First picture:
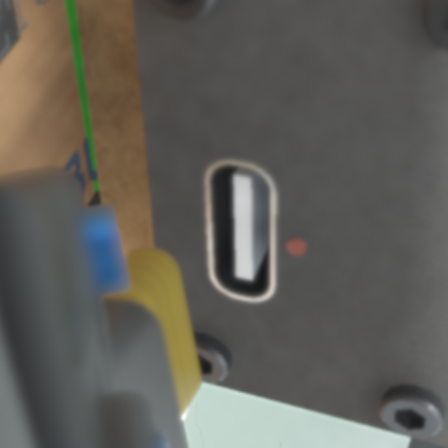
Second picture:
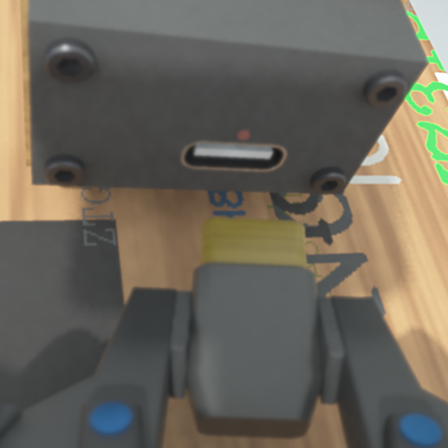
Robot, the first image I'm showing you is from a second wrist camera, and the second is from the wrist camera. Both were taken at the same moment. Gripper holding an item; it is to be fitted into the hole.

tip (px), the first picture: (164, 322)
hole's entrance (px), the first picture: (241, 234)
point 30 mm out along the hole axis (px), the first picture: (131, 444)
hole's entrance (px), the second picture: (234, 156)
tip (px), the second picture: (253, 228)
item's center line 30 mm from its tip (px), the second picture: (252, 395)
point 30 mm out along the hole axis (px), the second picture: (263, 308)
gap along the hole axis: 12.7 mm
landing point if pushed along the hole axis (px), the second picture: (242, 170)
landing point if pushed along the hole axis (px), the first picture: (207, 244)
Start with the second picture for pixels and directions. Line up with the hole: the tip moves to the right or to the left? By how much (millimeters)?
left, 0.8 mm
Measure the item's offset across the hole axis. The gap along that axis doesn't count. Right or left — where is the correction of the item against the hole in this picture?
Left
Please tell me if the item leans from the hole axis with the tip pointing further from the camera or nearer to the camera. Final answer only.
further
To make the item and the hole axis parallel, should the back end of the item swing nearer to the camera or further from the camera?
further
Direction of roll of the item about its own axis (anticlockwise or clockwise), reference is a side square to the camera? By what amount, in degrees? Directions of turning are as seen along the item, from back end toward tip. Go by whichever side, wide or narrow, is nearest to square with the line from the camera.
clockwise, 4°
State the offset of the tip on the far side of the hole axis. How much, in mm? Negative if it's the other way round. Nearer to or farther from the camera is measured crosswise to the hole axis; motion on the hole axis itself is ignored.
4.5
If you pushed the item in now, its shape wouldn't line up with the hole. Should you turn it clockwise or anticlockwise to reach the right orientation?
Turn it clockwise.
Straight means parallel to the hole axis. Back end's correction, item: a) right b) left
a
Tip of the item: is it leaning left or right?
Right.
